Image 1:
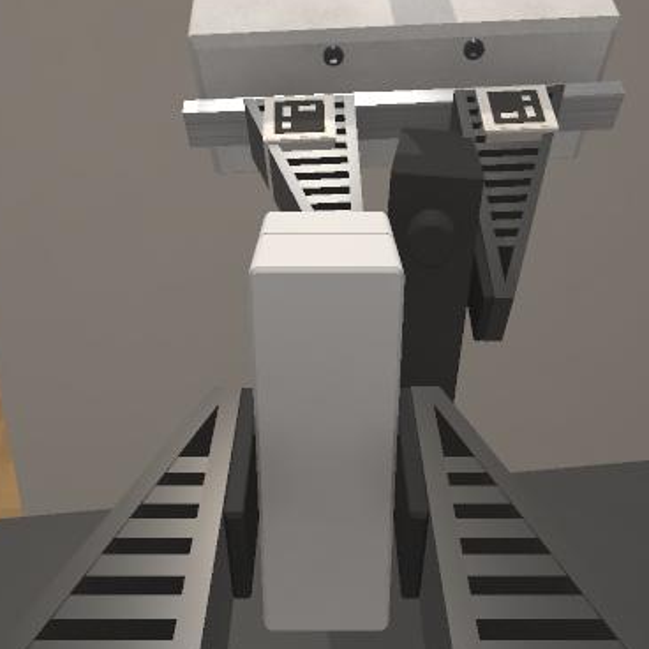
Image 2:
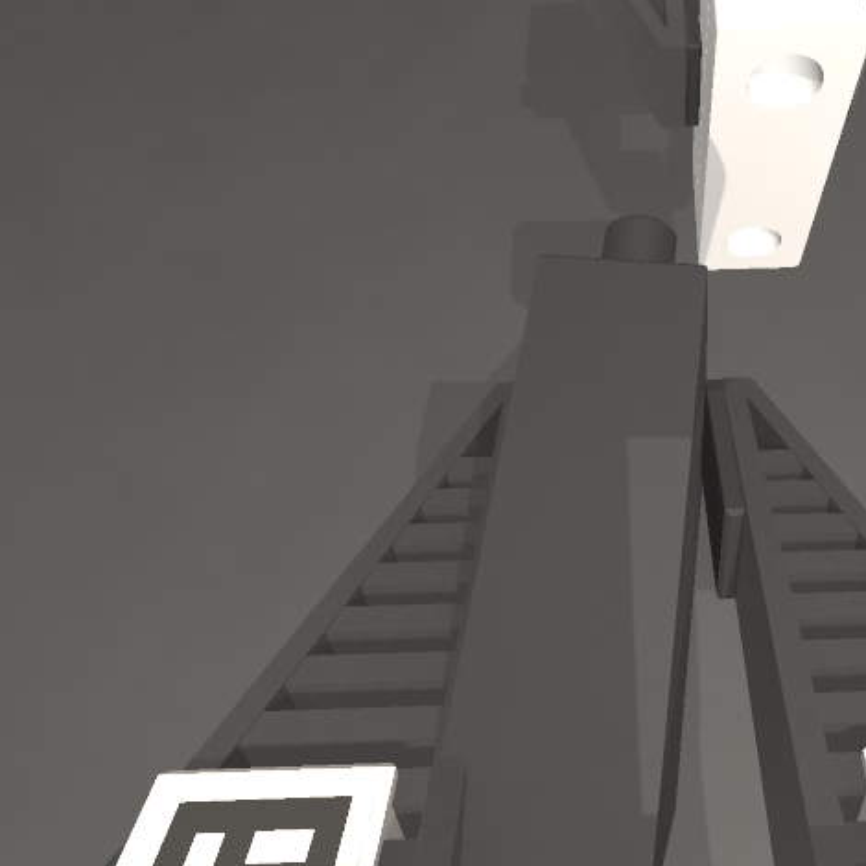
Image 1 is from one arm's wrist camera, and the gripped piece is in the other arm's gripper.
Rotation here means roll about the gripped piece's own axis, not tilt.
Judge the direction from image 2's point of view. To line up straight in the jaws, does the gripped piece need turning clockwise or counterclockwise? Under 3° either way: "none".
Clockwise
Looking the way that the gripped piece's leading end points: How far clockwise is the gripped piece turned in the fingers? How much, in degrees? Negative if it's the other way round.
-5.1
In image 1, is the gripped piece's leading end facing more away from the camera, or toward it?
Toward
